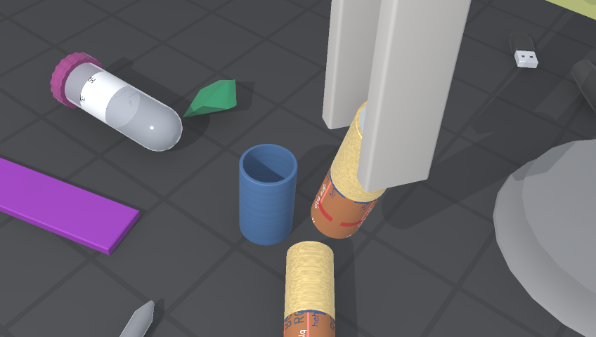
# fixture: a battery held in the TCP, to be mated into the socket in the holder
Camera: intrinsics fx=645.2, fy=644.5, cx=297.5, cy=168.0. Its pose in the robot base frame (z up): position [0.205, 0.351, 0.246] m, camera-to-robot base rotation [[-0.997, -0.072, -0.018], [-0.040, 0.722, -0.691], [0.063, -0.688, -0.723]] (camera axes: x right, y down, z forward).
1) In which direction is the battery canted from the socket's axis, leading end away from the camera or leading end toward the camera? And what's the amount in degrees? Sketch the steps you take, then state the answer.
Leading end at (336, 214)
20 mm back along its center line: (348, 193)
If it were straight, that would be at (341, 181)
The difference has a component of 10.2 px toward the camera
At about 1.96 px/mm, that's 10.2 / 1.96 = 5.2 mm
Its back end leans asin(5.2 / 20) = 15° that way, so its leading end points away from the camera
Answer: away, 15°

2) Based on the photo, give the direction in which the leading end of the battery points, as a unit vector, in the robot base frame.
[0.13, -0.26, -0.96]

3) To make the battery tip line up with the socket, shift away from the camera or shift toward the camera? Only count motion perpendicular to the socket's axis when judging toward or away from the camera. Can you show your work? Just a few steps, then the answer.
Leading end at (336, 214), socket at (268, 163)
Gap along the axis ≈ 4.6 mm
Pushed straight in, it lands at (335, 221)
Its miss has a component of 51.2 px toward the camera
Scale that way ≈ 1.77 px/mm
Offset = 51.2 / 1.77 = 28.9 mm
Answer: away

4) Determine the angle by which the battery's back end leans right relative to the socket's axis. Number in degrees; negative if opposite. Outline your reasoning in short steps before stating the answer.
Leading end at (336, 214)
20 mm back along its center line: (348, 193)
If it were straight, that would be at (341, 181)
The difference has a component of 7.4 px right
At about 2.66 px/mm, that's 7.4 / 2.66 = 2.8 mm
Its back end leans asin(2.8 / 20) = 8° that way, so its leading end points left
Answer: +8

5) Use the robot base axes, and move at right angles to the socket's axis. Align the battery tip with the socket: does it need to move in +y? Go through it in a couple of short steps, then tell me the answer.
Move right ≈ -30.4 mm, along [-1.00, 0.04, 0.00]
Move away from the camera ≈ 29.0 mm, along [-0.04, -1.00, 0.00]
y: -30.4 × 0.04 + 29.0 × -1.0 = -30.2 mm
Answer: no

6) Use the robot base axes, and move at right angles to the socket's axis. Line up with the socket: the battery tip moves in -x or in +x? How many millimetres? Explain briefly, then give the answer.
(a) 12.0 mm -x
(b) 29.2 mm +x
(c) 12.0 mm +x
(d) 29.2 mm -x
Move right ≈ -30.4 mm, along [-1.00, 0.04, 0.00]
Move away from the camera ≈ 29.0 mm, along [-0.04, -1.00, 0.00]
x: -30.4 × -1.0 + 29.0 × -0.04 = 29.2 mm
Answer: b
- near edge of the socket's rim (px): (265, 182)
